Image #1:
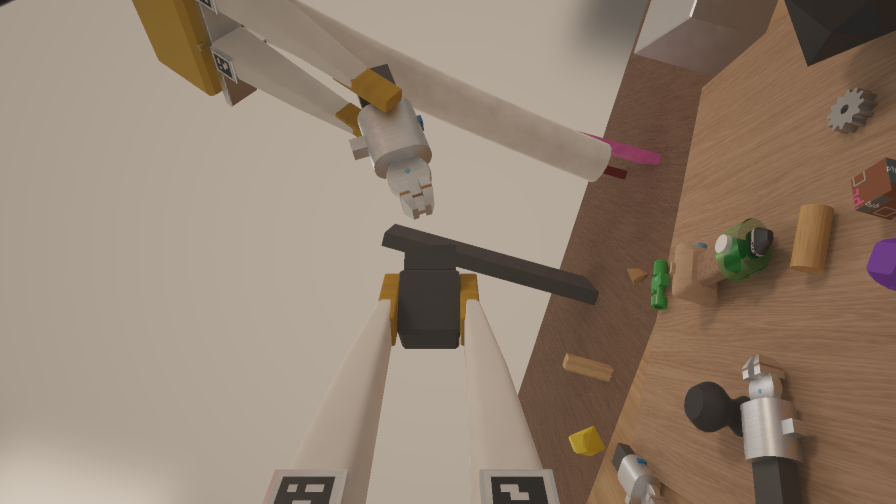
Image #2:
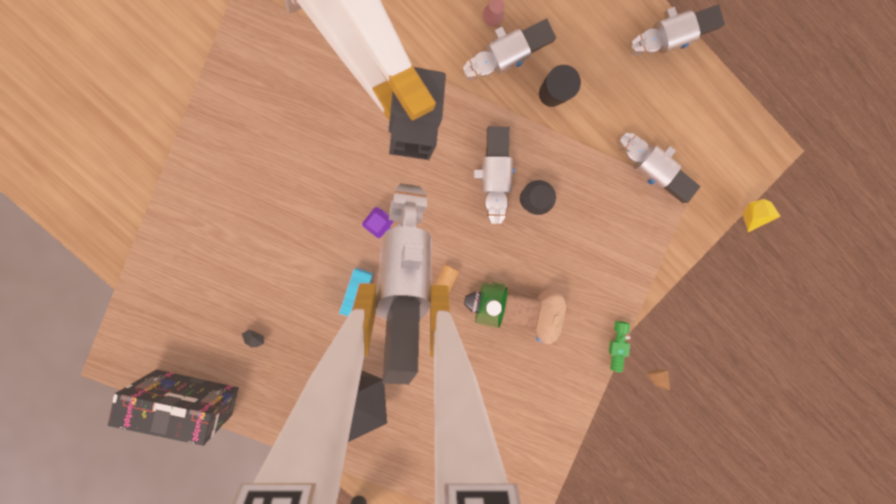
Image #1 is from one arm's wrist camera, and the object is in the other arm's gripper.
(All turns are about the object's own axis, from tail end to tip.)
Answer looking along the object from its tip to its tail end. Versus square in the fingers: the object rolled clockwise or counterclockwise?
Counterclockwise
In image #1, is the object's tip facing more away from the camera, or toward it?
Toward
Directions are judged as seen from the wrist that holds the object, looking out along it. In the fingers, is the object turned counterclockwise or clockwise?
Clockwise
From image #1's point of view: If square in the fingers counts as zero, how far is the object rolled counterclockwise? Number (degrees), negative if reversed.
11
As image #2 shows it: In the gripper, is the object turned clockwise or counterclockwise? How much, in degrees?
Clockwise, 11 degrees
